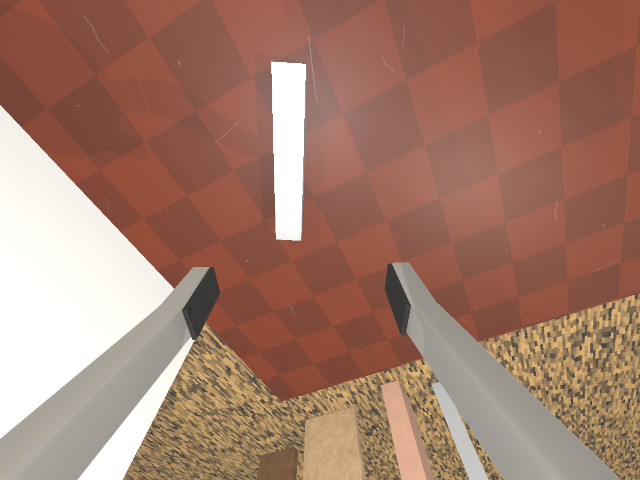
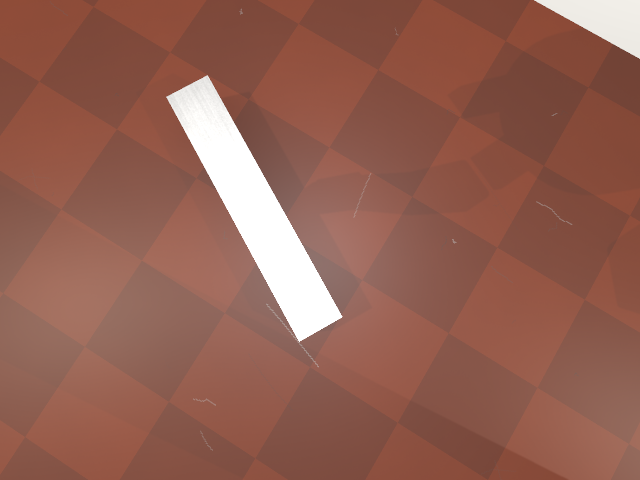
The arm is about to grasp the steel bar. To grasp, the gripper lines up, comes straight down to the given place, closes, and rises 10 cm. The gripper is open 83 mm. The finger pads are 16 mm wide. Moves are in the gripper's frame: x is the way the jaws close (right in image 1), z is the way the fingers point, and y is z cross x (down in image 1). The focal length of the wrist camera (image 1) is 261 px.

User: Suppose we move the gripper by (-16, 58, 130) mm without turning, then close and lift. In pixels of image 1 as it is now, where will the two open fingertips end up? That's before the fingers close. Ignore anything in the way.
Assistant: (256, 249) and (336, 247)

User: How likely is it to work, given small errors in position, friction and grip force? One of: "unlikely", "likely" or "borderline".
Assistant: unlikely
